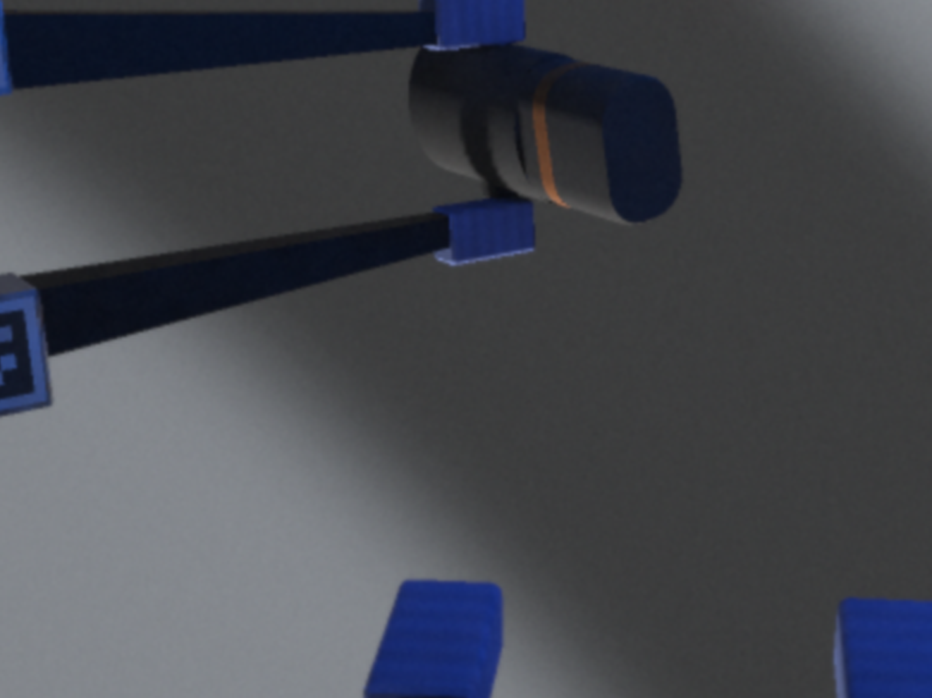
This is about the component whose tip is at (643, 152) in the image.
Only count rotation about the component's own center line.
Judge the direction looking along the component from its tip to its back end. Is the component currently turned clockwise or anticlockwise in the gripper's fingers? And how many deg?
Anticlockwise, 8 degrees
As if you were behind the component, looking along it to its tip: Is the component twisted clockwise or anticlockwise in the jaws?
Clockwise
